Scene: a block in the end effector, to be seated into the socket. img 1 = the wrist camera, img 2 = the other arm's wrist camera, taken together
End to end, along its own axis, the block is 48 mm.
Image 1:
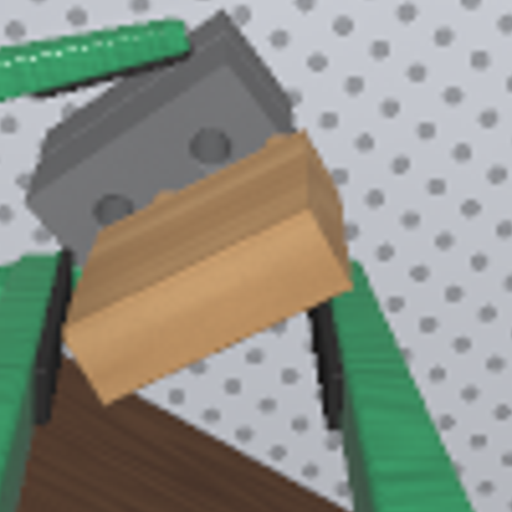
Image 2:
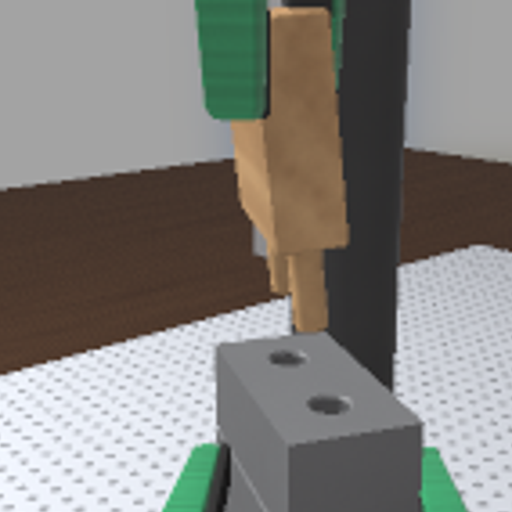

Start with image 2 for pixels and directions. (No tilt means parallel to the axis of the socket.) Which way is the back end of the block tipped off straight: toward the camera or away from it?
The back end is tipped toward the camera.
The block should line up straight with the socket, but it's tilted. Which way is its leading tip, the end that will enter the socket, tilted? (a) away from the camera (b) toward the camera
a
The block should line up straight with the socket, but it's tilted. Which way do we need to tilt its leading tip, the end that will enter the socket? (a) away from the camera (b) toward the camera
b
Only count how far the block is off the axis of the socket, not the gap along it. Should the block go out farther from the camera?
No
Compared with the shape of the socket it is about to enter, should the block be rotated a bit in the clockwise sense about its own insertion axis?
No
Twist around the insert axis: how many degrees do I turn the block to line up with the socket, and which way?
7°, counterclockwise
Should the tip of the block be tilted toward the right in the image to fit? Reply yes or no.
no
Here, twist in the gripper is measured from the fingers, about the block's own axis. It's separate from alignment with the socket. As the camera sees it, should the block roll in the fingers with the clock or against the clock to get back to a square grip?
with the clock
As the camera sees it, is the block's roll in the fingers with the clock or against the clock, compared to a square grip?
against the clock
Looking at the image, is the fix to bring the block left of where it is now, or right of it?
The fix is to bring it right.
